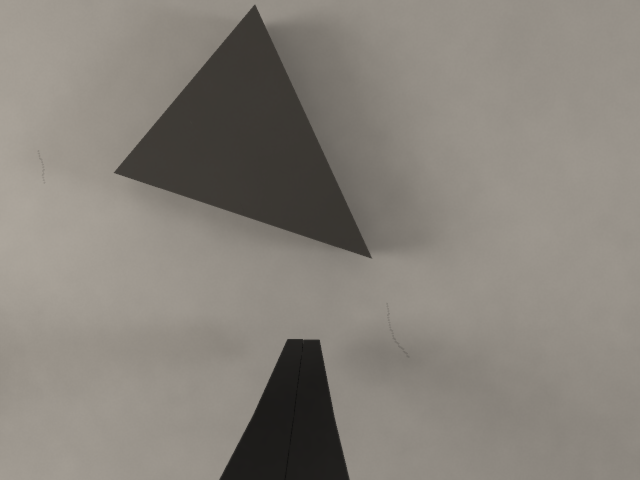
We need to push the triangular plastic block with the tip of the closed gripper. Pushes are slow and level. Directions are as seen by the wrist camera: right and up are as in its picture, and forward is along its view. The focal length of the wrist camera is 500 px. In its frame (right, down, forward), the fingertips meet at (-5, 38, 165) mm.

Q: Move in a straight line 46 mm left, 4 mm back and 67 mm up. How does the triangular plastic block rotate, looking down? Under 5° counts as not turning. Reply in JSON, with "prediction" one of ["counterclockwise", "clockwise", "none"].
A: {"prediction": "clockwise"}

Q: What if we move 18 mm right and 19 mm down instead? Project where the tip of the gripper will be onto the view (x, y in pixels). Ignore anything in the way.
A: (357, 410)

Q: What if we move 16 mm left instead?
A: (254, 353)

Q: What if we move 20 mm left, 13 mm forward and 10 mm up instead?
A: (250, 316)
